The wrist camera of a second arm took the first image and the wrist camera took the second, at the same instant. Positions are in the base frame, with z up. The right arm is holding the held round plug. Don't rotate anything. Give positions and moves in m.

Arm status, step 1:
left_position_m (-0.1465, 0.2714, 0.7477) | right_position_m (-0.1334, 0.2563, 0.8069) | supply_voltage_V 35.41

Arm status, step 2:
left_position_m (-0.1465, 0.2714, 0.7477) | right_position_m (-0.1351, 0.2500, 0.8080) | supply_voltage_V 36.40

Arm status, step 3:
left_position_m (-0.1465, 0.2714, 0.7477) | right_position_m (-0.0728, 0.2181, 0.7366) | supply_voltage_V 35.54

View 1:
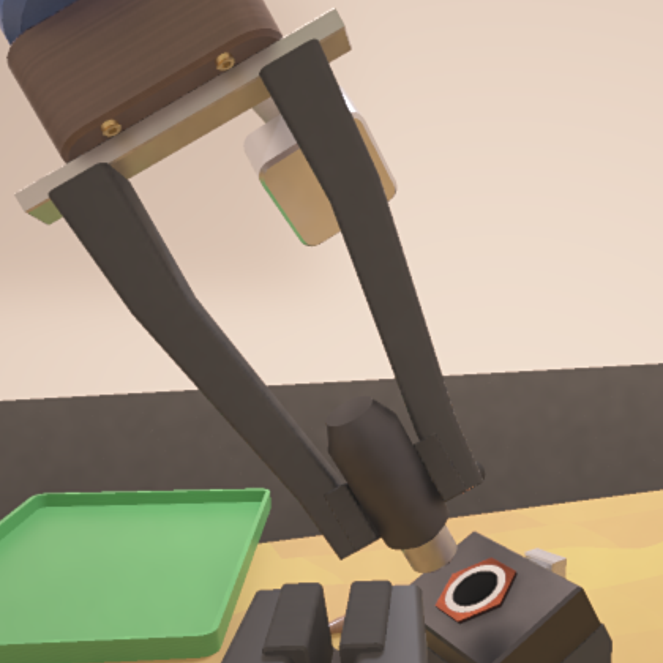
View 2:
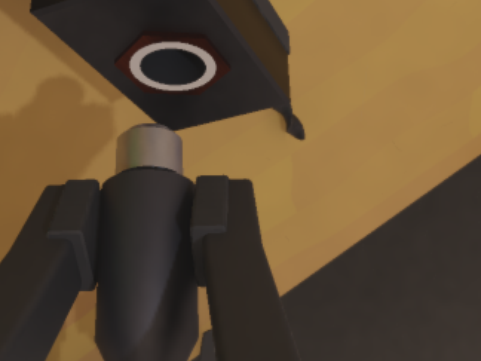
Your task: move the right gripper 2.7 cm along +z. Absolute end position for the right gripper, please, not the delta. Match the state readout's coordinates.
(-0.0728, 0.2181, 0.7636)
